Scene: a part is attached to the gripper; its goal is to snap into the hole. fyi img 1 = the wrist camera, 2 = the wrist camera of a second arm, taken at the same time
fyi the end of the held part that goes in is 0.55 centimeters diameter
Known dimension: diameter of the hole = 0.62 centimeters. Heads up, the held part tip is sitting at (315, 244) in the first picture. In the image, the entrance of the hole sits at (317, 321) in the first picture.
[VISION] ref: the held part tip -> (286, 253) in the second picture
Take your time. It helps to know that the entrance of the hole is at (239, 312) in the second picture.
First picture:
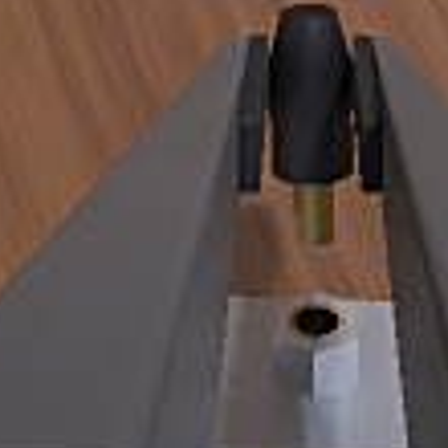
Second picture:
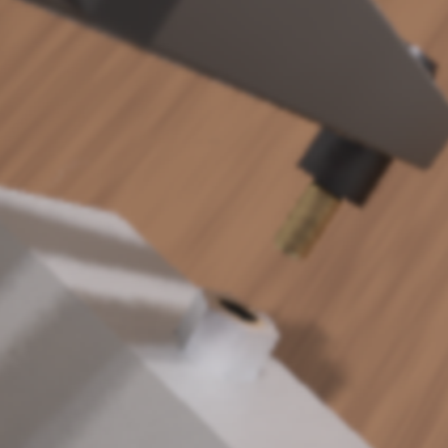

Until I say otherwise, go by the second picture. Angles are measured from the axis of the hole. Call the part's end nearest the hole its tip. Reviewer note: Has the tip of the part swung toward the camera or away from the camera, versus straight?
The tip has swung 8° toward the camera.

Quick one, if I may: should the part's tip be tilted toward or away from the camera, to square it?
Away

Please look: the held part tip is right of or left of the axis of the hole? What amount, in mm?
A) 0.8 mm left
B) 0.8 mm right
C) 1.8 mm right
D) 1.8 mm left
C

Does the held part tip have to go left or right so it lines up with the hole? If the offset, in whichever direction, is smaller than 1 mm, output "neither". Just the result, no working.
left

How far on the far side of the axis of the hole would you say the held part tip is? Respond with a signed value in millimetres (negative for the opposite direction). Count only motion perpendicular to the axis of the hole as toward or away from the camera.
3.0

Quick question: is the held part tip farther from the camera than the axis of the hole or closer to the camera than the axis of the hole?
farther

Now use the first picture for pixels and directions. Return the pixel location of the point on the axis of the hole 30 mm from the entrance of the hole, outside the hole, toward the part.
(317, 129)

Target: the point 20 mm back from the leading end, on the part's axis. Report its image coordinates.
(311, 106)

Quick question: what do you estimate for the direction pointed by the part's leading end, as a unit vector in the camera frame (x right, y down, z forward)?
[0.03, 0.97, 0.24]

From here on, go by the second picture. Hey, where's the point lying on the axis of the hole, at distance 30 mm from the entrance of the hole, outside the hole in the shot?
(343, 126)

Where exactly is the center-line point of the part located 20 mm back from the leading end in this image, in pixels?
(364, 132)

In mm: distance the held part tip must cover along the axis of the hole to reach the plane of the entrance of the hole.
10.1 mm

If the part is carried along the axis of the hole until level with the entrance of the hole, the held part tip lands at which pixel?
(253, 313)

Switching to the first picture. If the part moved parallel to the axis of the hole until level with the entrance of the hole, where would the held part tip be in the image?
(315, 305)

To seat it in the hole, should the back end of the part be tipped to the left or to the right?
right

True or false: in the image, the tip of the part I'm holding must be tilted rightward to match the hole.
False
